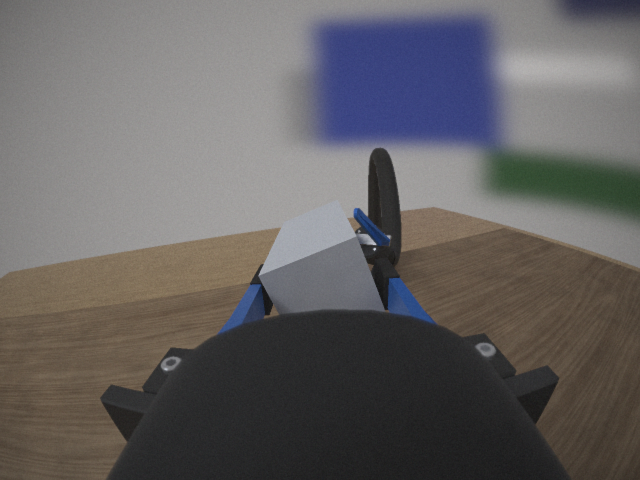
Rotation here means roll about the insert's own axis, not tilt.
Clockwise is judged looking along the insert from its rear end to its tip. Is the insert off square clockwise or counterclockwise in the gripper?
counterclockwise
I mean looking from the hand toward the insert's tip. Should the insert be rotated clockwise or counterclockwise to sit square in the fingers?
clockwise
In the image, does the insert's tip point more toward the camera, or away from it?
away
